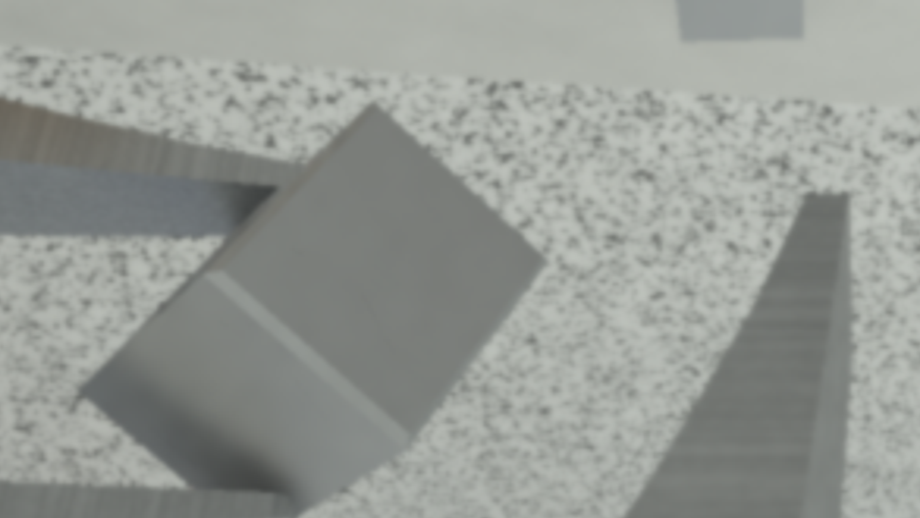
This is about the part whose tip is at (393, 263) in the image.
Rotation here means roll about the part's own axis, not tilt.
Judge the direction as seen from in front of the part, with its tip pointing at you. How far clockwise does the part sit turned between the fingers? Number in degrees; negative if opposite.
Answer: 30

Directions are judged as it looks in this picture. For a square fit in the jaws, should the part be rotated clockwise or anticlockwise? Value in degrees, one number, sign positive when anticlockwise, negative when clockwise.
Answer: 30

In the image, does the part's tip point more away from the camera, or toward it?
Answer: toward

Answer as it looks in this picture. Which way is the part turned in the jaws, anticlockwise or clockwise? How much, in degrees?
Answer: 30° clockwise
